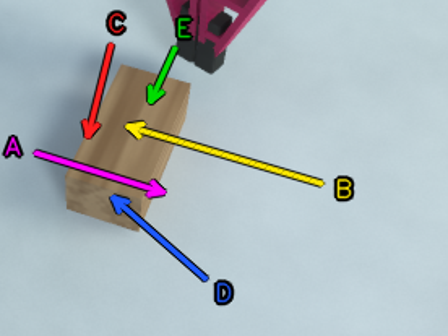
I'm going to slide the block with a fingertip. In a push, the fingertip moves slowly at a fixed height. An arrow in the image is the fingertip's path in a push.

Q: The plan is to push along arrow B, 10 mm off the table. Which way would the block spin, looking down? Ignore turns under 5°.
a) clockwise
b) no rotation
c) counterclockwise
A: c

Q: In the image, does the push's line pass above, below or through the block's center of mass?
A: Above it

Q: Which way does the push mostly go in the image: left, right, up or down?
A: left

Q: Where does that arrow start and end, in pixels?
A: From [321, 183] to [128, 126]
